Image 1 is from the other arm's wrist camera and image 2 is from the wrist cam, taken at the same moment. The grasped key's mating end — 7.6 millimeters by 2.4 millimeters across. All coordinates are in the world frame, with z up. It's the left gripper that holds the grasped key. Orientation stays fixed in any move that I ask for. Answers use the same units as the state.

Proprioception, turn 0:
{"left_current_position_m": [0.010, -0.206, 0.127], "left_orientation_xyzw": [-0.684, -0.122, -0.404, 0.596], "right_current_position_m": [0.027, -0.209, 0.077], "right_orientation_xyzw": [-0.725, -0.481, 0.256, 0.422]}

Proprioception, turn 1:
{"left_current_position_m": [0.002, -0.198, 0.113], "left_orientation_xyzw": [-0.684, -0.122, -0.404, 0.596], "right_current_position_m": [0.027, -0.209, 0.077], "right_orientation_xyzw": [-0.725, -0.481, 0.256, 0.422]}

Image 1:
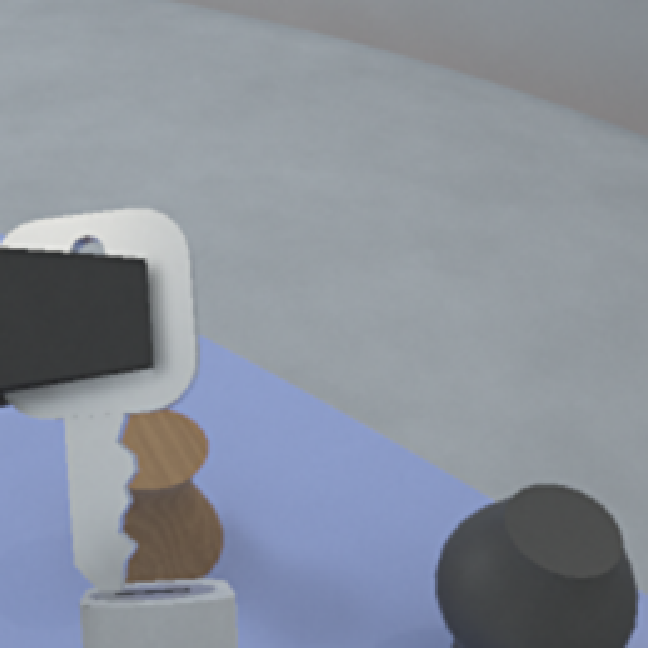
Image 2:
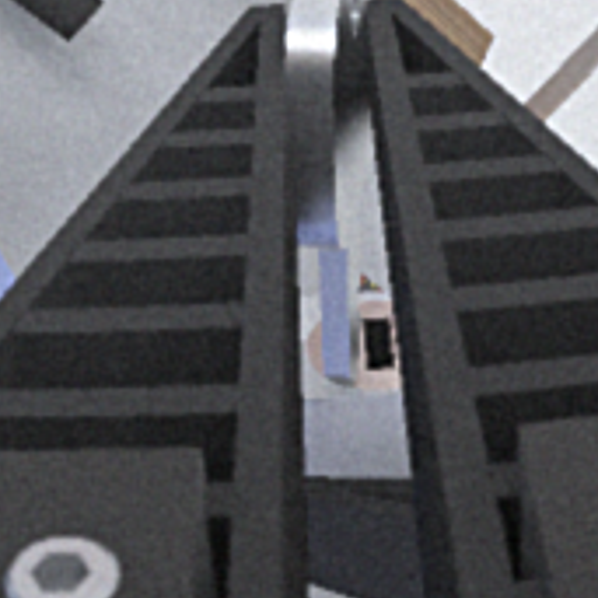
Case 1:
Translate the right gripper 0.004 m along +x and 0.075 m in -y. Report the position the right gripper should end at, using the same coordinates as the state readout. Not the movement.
[0.031, -0.284, 0.077]
